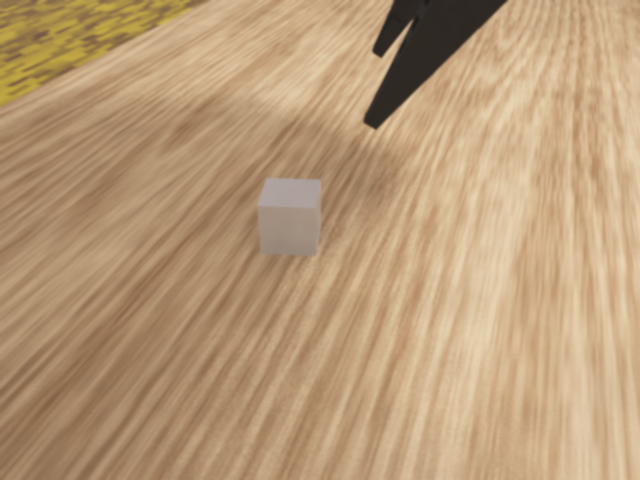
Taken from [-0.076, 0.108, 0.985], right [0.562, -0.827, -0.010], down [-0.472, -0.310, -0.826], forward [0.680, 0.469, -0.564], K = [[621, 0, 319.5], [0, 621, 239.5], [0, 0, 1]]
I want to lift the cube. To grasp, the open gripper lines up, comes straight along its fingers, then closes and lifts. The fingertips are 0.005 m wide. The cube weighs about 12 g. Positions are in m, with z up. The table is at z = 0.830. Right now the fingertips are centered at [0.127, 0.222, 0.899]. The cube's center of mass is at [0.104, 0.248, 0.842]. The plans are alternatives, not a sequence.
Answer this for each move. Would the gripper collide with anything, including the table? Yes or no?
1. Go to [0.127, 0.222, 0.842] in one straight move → No
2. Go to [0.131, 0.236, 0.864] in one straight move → No
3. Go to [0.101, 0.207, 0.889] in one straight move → No
